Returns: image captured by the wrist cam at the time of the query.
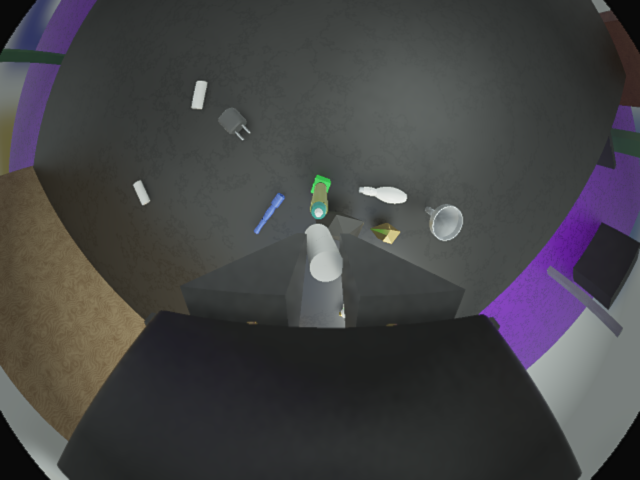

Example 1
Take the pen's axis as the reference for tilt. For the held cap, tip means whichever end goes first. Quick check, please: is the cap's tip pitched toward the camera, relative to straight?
No

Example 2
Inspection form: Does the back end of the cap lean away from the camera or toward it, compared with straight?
The back end leans 2° toward the camera.

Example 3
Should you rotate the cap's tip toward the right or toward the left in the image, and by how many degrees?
Toward the right, 8°

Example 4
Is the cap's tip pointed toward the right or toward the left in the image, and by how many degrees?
Toward the left, 8°

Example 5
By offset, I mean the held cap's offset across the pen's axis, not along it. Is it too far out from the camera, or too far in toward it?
Too far out from the camera, 4.9 mm.

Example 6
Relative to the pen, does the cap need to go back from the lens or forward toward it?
Forward toward the lens, 4.9 mm.

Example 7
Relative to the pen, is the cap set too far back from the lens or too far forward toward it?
Too far back from the lens, 4.9 mm.
